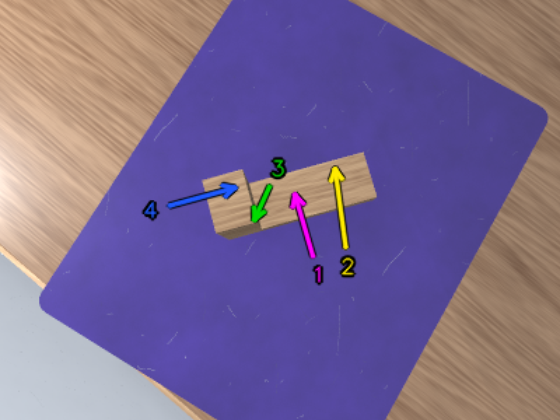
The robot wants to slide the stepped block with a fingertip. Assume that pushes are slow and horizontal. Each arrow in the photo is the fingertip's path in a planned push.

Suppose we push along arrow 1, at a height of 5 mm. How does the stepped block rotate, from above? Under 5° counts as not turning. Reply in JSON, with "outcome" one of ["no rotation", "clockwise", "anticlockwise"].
{"outcome": "anticlockwise"}
